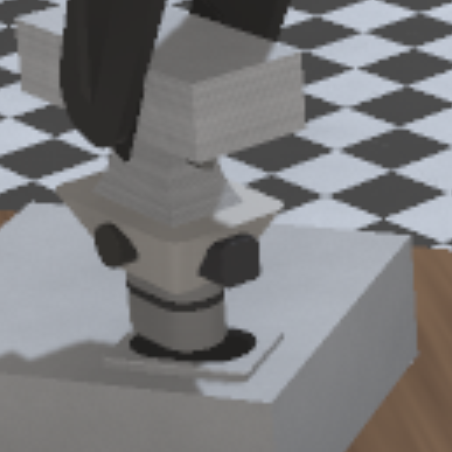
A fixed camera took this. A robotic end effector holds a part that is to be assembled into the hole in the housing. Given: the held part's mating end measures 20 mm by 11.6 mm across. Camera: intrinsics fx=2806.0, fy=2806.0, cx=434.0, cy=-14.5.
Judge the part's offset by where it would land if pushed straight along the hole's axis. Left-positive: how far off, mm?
2 mm

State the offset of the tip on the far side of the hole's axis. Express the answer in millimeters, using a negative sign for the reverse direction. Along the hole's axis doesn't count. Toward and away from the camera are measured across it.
+1

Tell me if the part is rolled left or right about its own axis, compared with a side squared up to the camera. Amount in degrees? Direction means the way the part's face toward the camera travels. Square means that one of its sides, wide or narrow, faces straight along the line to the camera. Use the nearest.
right, 33.2°

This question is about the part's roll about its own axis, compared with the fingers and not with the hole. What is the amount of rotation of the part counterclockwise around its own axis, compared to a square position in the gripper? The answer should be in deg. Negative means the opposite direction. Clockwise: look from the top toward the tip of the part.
0.0

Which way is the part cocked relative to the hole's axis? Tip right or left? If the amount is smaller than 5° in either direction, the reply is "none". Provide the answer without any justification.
none

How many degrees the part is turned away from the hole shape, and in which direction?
31.1° clockwise

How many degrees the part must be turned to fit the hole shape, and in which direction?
31.1° counterclockwise

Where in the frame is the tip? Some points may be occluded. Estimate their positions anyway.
(178, 331)

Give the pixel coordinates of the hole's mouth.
(193, 342)

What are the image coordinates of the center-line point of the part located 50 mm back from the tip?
(155, 52)

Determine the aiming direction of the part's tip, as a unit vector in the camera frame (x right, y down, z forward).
[0.05, 0.96, 0.29]

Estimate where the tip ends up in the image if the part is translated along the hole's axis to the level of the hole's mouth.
(179, 340)

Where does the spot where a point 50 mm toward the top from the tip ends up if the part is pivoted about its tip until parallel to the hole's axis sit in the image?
(154, 54)

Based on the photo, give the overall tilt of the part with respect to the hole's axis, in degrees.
1.4°
